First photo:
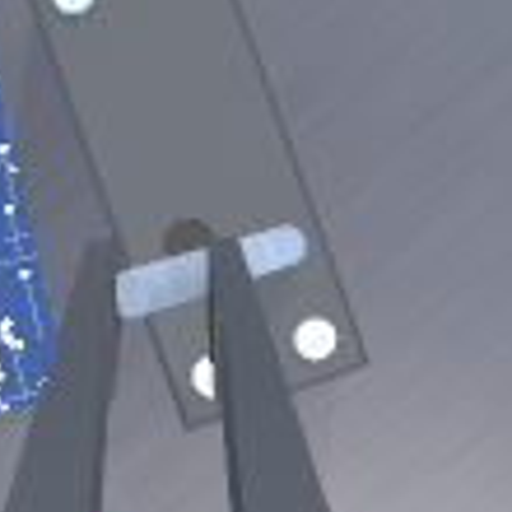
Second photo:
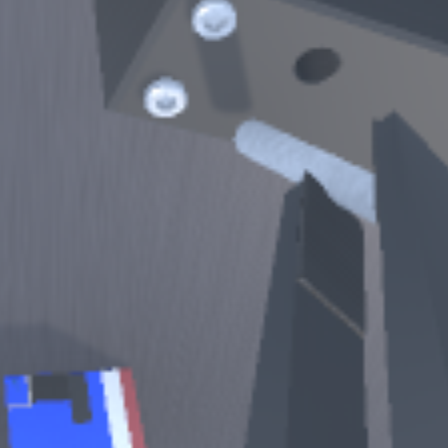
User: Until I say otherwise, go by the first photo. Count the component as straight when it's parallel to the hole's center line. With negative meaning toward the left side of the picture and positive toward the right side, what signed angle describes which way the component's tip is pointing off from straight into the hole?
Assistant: +32.8°
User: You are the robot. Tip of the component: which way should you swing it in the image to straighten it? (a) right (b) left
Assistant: b
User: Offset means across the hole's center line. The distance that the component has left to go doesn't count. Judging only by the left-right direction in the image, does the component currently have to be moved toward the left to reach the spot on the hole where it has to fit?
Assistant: Yes
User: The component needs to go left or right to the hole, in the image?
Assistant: Left
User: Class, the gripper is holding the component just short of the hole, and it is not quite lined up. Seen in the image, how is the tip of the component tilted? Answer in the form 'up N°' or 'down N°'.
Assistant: up 8.4°
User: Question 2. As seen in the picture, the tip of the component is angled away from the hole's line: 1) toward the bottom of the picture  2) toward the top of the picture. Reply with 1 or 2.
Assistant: 2
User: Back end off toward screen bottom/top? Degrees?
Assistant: Toward screen bottom, 8.4°
